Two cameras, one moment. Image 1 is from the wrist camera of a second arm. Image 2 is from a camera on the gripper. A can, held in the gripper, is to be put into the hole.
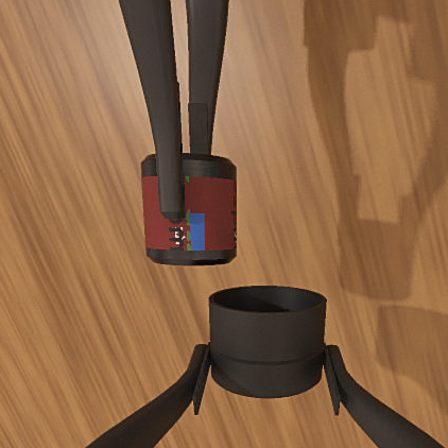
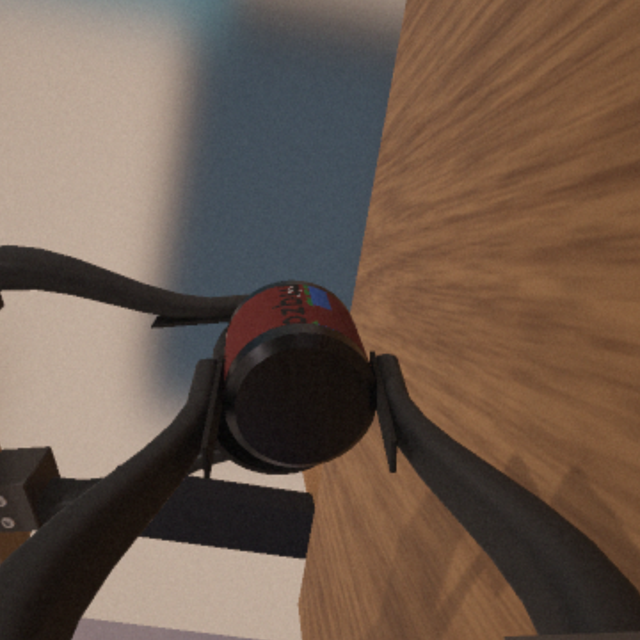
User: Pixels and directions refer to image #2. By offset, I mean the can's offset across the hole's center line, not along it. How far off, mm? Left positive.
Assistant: -3.2 mm

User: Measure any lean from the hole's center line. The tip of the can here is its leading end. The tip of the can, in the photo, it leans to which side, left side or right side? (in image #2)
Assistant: left

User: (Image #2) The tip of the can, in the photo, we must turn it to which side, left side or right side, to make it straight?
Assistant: right

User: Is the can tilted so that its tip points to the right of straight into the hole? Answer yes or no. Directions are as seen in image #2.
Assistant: no

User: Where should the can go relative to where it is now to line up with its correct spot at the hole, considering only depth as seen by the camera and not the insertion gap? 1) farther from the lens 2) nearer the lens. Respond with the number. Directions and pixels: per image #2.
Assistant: 1

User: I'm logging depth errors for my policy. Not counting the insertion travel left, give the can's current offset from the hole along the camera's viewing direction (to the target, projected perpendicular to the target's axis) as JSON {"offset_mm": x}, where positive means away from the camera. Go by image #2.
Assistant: {"offset_mm": -25.9}
